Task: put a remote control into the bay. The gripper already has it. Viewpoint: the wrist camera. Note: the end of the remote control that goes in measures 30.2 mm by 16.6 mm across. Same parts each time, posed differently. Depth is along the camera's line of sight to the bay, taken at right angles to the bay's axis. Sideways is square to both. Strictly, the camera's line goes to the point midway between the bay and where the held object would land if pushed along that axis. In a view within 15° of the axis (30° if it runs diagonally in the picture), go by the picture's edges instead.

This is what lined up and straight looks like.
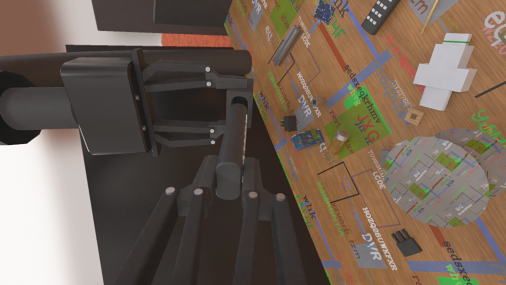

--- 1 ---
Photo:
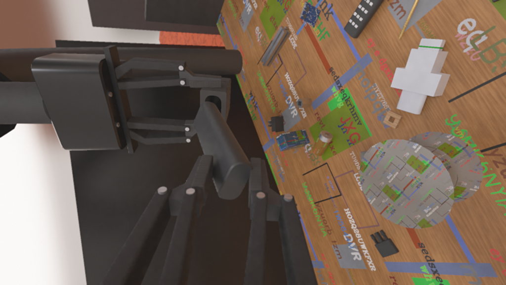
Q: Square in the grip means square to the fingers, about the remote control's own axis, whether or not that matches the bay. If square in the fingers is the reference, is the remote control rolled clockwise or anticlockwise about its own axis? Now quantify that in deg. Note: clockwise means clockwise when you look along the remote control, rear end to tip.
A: 24 degrees clockwise

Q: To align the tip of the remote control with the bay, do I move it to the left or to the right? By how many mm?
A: 5 mm right

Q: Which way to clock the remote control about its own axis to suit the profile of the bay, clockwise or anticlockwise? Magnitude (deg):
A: 22 degrees anticlockwise
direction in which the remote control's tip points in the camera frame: [-0.35, -0.50, 0.79]
